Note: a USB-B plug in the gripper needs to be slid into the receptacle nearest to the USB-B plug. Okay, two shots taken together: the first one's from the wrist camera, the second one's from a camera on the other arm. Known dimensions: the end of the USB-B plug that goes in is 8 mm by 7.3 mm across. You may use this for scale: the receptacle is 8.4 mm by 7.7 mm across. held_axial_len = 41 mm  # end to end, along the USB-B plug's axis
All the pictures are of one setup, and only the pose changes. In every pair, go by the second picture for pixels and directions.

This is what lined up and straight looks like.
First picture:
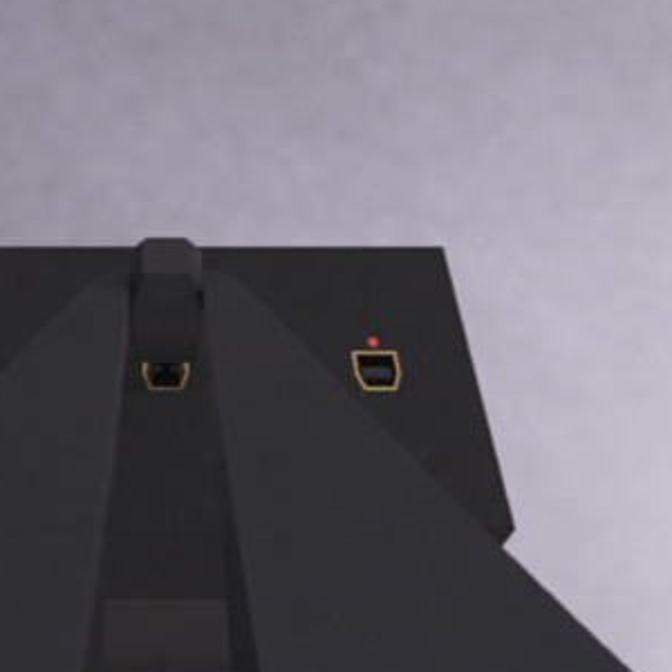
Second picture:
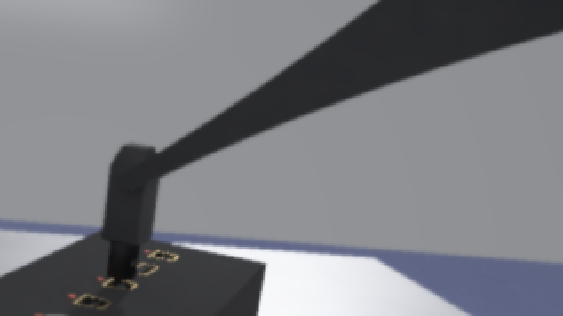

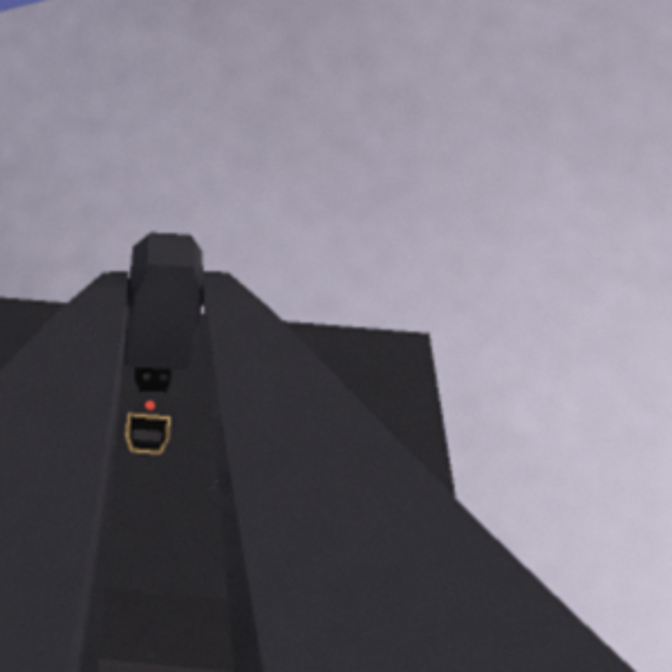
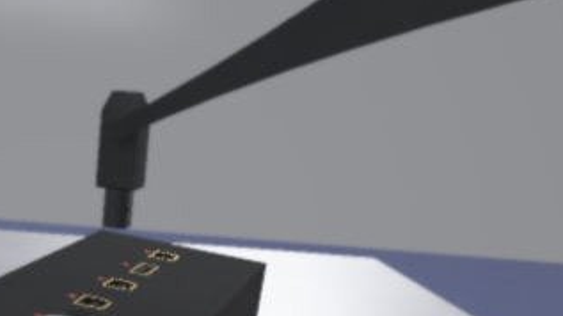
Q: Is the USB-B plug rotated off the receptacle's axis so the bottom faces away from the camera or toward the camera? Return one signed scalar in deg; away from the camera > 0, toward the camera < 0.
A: -4
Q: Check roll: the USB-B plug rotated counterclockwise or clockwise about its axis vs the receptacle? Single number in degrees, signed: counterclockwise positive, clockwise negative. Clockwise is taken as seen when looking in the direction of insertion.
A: 4
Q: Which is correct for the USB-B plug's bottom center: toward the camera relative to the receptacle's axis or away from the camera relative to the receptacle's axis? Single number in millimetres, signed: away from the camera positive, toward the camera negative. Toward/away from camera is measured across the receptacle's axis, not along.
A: 1
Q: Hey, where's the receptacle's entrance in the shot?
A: (120, 284)

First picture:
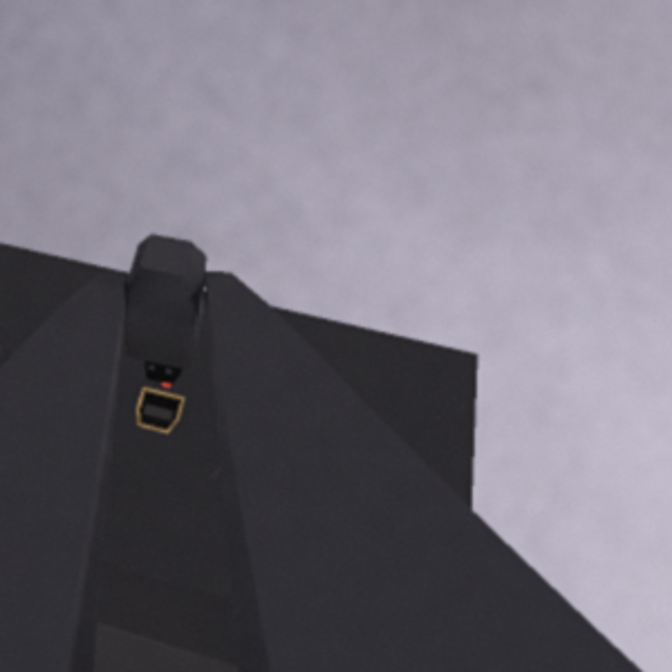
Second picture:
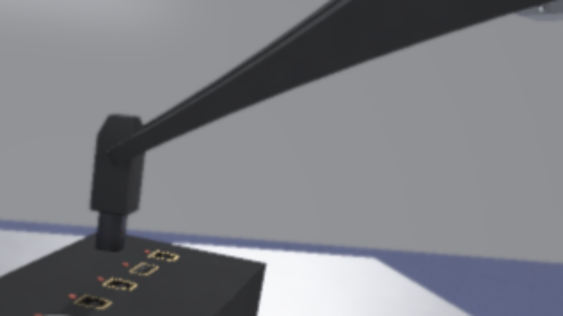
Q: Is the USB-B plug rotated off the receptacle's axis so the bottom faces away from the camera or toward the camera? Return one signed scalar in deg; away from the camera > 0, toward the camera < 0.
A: -1
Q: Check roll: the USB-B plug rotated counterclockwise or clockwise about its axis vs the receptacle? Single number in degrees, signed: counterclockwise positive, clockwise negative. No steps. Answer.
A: 3
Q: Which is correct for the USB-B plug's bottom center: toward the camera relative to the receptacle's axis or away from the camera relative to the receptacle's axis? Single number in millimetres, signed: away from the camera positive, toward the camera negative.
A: 1
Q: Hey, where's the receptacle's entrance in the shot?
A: (120, 284)
